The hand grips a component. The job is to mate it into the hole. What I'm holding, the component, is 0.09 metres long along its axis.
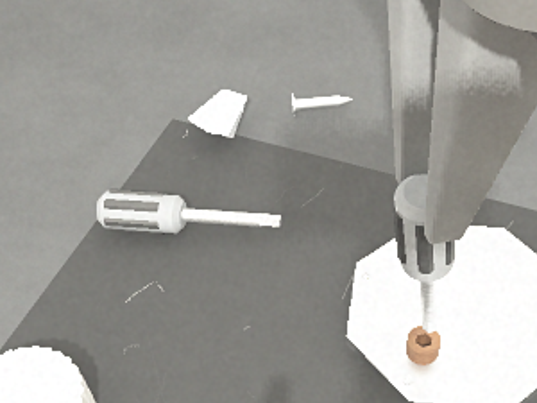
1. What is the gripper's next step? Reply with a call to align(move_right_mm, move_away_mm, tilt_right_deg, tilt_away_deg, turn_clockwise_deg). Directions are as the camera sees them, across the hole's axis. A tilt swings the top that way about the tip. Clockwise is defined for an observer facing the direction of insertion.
align(-1.7, 3.6, 5, 8, 0)
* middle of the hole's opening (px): (424,339)
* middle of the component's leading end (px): (430,326)
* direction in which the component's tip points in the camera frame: [0.13, 0.52, 0.84]
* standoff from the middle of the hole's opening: 15.8 mm
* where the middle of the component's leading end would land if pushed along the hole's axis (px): (427,347)
